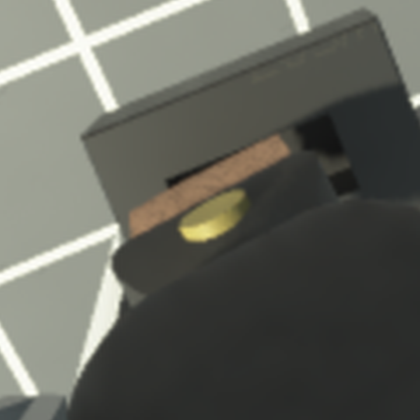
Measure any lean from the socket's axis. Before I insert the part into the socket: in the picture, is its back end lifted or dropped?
Dropped

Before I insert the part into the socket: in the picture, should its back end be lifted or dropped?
Lifted

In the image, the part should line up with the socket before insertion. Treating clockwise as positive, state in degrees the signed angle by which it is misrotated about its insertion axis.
-5°

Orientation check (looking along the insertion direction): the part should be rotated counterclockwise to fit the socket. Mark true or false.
False

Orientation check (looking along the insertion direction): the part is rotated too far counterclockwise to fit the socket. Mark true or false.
True

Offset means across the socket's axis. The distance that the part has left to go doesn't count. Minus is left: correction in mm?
5 mm

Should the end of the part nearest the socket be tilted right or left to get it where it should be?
right
